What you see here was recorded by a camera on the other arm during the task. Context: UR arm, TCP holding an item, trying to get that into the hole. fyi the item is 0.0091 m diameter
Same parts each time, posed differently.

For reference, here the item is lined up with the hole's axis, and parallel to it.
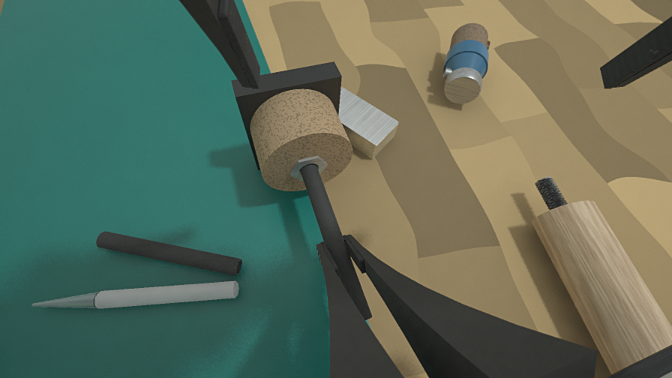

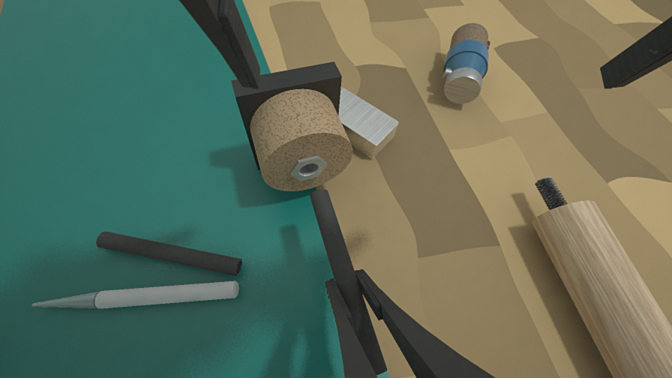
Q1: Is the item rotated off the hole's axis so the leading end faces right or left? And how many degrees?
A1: right, 2 deg
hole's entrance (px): (308, 169)
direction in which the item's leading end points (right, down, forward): [-0.29, -0.84, 0.46]

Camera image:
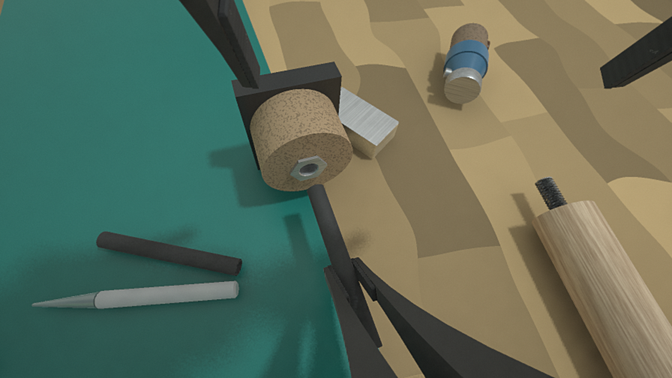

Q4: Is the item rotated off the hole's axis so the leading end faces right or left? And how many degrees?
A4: 0 deg
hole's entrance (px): (308, 169)
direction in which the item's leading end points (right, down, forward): [-0.32, -0.83, 0.45]

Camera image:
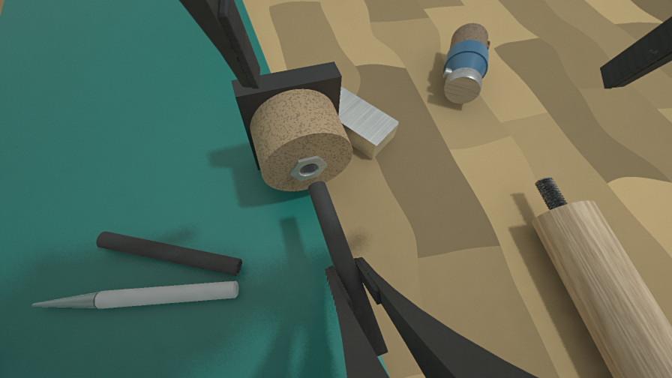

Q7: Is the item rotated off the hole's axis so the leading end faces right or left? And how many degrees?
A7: 0 deg
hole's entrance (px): (308, 169)
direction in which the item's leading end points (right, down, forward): [-0.32, -0.81, 0.49]

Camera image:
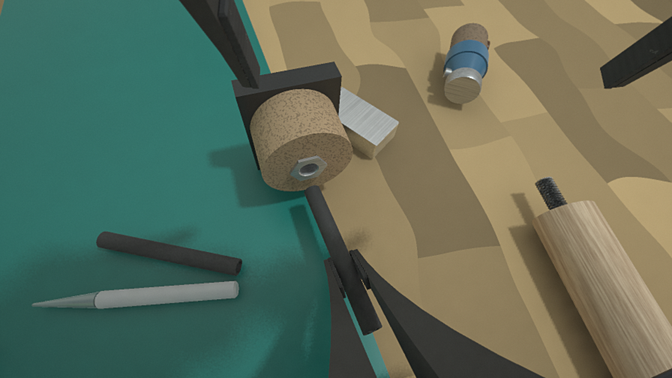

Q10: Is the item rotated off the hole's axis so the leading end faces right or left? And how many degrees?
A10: left, 4 deg
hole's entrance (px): (308, 169)
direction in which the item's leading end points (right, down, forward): [-0.38, -0.78, 0.50]
